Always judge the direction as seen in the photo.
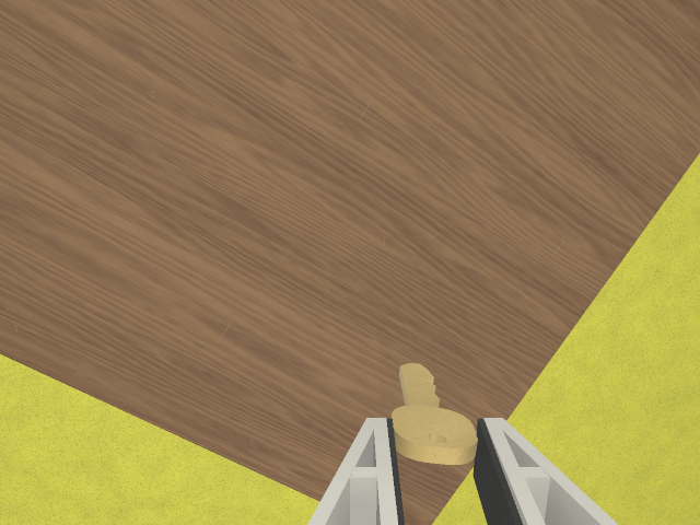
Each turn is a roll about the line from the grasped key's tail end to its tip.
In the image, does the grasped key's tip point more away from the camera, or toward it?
Away
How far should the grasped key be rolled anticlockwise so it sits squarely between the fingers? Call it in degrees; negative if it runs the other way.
7
